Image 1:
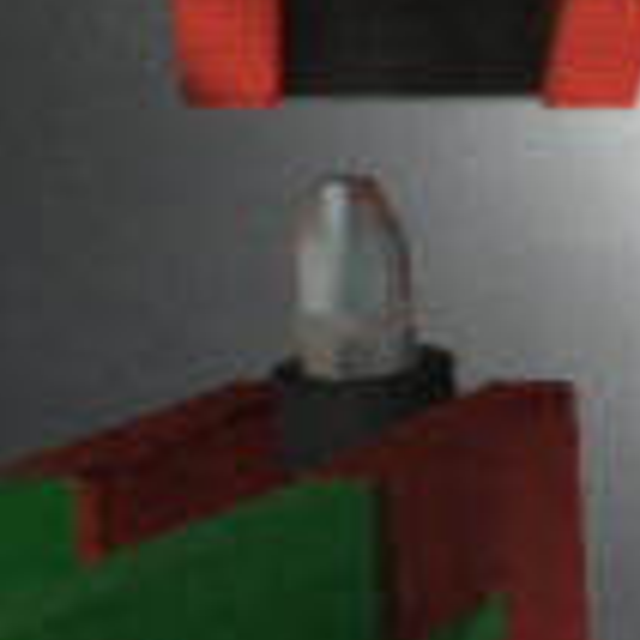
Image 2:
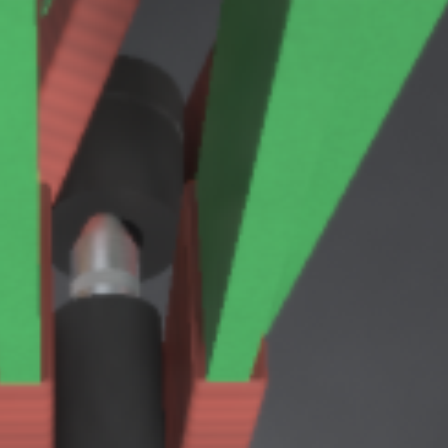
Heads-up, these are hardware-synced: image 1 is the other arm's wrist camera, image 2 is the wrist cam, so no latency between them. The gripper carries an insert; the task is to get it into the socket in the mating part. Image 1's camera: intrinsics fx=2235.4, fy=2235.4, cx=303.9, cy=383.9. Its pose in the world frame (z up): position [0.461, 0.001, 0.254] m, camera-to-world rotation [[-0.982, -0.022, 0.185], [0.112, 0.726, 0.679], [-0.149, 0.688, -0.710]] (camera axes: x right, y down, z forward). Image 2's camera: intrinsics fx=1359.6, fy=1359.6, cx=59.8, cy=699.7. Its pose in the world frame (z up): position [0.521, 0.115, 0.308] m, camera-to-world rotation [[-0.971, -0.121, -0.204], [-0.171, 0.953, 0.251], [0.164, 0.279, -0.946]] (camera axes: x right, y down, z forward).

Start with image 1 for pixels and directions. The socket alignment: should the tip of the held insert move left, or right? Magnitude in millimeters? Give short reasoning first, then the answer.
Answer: Tip at [342, 178], socket at [408, 98]
Gap along the axis ≈ 5.8 mm
Pushed straight in, it lands at [342, 97]
Its miss has a component of 65.6 px left
Scale that way ≈ 13.66 px/mm
Offset = 65.6 / 13.66 = 4.8 mm
Answer: right, 4.8 mm

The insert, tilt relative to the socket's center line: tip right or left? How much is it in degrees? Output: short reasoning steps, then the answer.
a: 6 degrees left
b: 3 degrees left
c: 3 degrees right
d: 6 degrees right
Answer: Tip at [342, 178]
10 mm back along its center line: [356, 314]
If it were straight, that would be at [342, 317]
The difference has a component of 13.7 px right
At about 13.81 px/mm, that's 13.7 / 13.81 = 1.0 mm
Its tail end leans asin(1.0 / 10) = 6° that way, so its tip points left
Answer: a

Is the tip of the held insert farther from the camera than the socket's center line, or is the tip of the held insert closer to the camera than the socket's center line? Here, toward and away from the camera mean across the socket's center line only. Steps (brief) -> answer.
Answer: Image 1: tip at [342, 178], socket at [408, 98]
Image 2: tip at [104, 223], socket at [111, 239]
Let g be the gap along the axis, d the offset away from image 1's camera, and s the offset to the right in image 1
s ≈ -4.8 mm
In image 1 it looks 5.7 mm out along the axis: 1.0 g + 0.01 d = 5.7
In image 2 it looks -1.9 mm out along the axis: 0.76 g + 0.59 d + 0.26 s = -1.9
Solving: g = 5.8 mm, d = -8.6 mm
Answer: closer
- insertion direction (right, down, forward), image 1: [0.00, -0.99, -0.12]
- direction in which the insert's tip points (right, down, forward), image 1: [-0.10, -0.97, -0.22]
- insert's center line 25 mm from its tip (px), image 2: [107, 405]
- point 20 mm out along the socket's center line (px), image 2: [107, 364]
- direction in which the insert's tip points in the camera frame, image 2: [-0.01, -0.97, 0.23]
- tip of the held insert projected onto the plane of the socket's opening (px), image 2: [105, 187]

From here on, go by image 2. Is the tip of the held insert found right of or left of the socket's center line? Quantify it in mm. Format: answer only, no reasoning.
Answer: left, 1.0 mm
